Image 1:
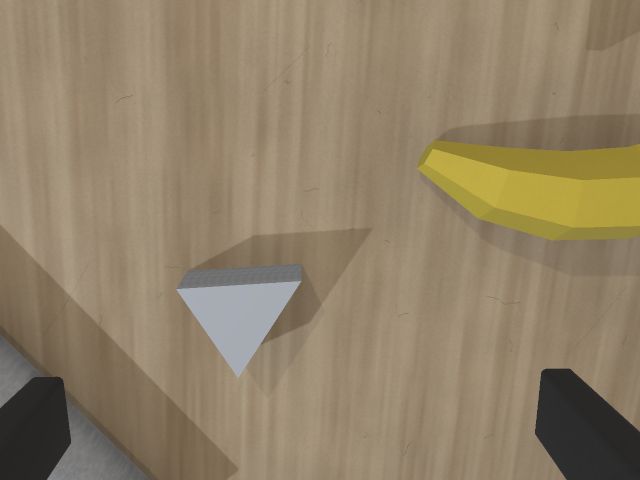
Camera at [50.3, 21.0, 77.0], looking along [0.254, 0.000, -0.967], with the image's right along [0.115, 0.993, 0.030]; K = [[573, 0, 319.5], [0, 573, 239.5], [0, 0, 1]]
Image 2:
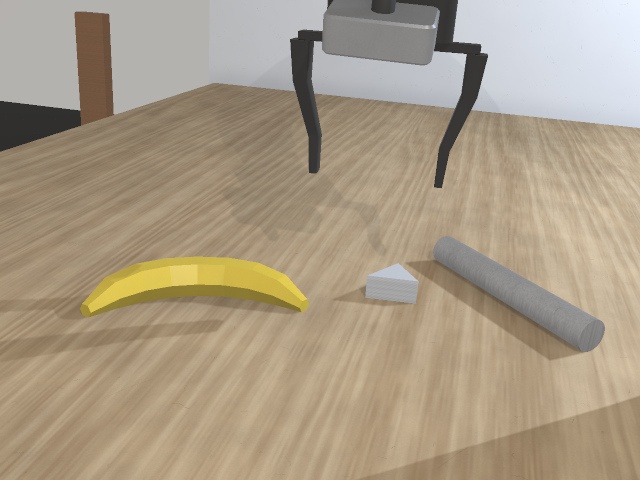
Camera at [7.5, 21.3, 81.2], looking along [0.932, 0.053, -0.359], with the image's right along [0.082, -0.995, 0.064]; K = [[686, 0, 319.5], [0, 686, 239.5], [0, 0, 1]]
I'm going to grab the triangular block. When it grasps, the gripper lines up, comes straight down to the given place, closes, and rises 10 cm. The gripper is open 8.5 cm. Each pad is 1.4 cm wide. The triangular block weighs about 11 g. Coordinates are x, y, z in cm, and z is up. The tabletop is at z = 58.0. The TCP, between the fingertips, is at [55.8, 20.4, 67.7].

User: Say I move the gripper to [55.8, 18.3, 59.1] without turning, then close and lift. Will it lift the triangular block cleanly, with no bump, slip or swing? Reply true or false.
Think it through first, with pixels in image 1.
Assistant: Open fingertips: [108, 275] and [370, 272]
Their height above the table: 1.1 cm
Way in: clear.
The fingers overlap it by 0.8 cm from their tips.
Width at the pads: 3.8 cm
Once gripped, the pads press on it head-on.
Weight: about 11 g
Center of mass: [241, 306], 0.9 cm horizontally from the middle of where it's gripped
The pads can hold that.
Answer: true

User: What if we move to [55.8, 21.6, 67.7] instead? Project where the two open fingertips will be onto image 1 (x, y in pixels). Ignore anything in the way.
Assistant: [138, 403] and [607, 395]

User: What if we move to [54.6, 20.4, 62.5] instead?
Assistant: [136, 263] and [458, 259]
